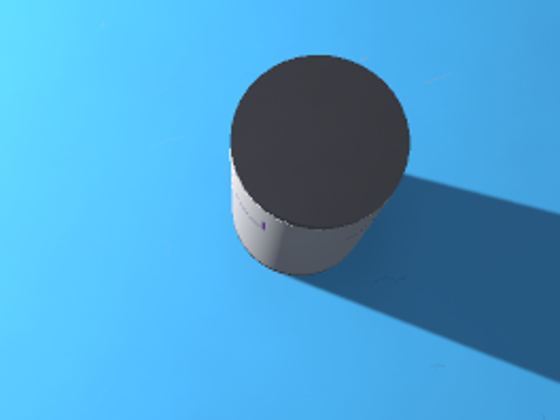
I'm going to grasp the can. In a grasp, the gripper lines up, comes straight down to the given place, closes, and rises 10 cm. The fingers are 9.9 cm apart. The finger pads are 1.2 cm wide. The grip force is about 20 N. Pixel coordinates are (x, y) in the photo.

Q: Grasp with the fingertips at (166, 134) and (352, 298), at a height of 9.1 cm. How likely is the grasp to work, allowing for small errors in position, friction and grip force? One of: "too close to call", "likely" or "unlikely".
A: unlikely
